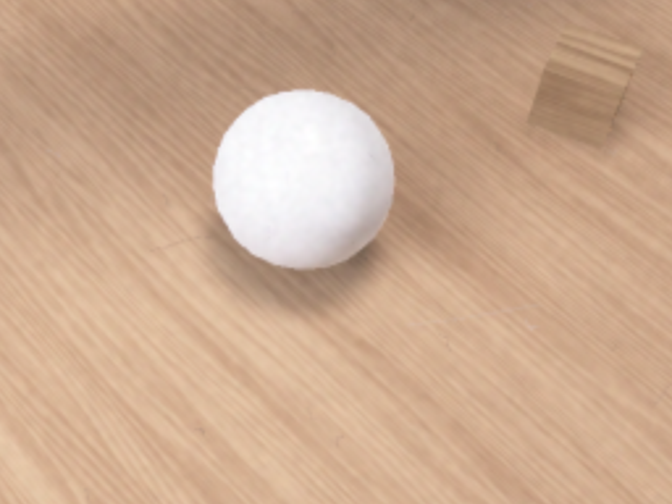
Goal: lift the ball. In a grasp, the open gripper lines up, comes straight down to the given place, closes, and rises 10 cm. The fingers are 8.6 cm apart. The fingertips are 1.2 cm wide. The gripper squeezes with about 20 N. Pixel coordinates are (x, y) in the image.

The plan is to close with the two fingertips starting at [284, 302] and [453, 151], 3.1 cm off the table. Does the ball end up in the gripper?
No
